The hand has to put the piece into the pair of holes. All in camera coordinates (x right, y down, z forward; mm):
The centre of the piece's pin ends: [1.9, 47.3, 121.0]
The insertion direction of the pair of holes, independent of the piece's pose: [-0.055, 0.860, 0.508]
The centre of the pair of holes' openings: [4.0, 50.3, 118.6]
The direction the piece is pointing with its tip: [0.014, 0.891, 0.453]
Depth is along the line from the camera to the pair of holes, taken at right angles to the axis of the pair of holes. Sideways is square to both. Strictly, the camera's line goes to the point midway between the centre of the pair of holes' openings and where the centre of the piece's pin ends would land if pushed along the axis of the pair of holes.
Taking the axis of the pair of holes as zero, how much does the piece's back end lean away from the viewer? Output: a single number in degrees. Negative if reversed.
3
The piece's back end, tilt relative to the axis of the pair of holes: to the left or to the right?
Left
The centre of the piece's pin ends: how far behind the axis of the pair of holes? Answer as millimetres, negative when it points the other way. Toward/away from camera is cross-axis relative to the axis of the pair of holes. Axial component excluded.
3.4
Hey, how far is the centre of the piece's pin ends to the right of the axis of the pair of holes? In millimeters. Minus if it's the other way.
-2.5
